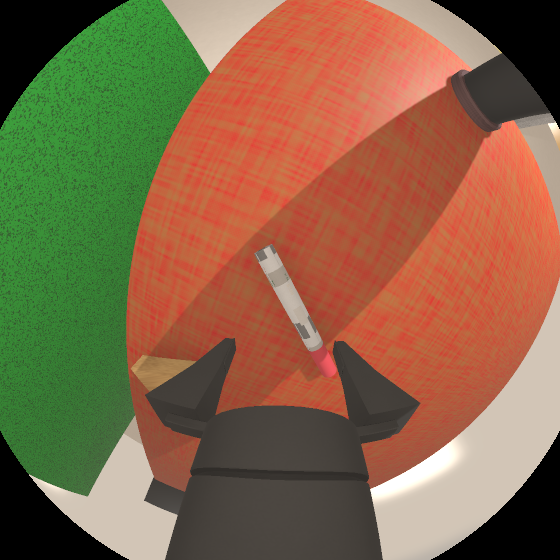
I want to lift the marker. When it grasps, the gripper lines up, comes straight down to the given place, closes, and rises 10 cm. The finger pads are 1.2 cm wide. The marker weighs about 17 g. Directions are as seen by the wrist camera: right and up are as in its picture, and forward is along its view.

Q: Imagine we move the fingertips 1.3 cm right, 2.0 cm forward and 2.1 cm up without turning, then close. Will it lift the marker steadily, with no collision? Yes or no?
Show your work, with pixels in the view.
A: Open fingertips: (254, 314) and (342, 316)
Their height above the table: 0.5 cm
Way in: clear.
The fingers overlap it by 1.1 cm from their tips.
Width at the pads: 2.3 cm
Once gripped, the pads press on it head-on.
Weight: about 17 g
Center of mass: (302, 321), 0.4 cm horizontally from the middle of where it's gripped
The pads can hold that.
Answer: Yes

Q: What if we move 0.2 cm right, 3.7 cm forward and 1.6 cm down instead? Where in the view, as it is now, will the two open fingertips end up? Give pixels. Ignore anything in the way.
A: (245, 347) and (324, 349)
